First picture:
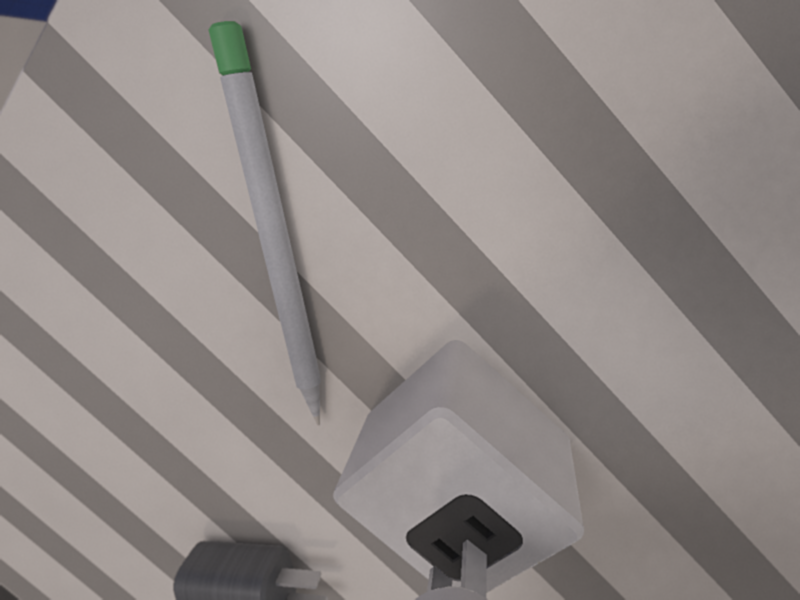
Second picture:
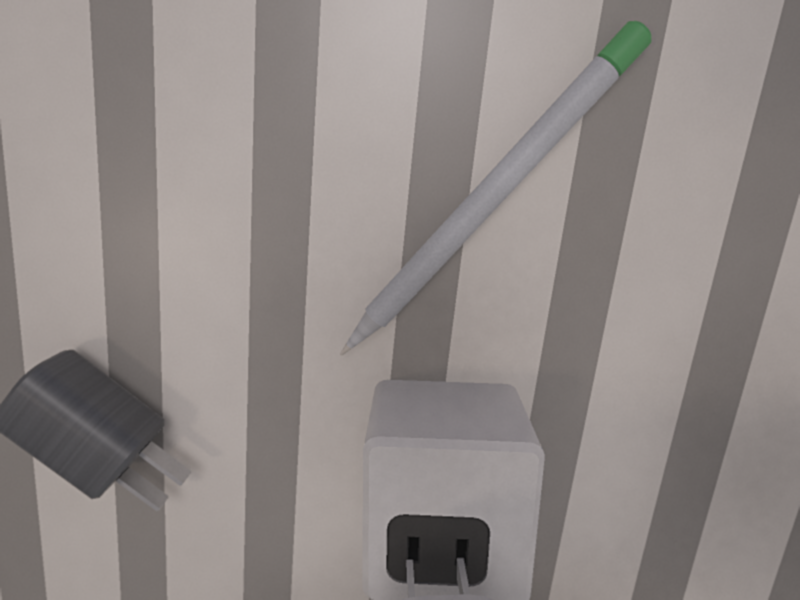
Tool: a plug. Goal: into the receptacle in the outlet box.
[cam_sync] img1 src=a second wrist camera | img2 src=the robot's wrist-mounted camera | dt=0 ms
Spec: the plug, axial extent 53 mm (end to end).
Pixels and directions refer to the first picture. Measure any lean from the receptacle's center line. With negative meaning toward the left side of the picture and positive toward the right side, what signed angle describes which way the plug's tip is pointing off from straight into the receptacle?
-2°

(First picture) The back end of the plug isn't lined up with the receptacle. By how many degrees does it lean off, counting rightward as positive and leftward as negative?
+2°

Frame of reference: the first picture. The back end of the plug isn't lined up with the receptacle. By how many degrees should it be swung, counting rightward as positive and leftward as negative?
-2°

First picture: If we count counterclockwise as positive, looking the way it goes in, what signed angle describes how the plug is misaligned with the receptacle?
2°

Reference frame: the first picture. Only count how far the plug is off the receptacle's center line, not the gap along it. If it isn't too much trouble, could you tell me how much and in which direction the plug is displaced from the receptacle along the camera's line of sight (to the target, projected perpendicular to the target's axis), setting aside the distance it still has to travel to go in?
0.7 mm away from the camera

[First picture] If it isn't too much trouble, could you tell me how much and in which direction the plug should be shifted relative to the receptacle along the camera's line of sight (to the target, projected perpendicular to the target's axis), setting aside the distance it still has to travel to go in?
0.7 mm toward the camera

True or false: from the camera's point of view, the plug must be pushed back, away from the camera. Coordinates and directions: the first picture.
False

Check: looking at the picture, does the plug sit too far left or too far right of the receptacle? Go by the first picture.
Too far left

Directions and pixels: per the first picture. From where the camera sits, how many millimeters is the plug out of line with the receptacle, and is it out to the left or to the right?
0.6 mm, to the left

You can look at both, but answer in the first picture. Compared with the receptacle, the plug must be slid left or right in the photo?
Right

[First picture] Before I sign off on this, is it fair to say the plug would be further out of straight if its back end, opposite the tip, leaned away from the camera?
No
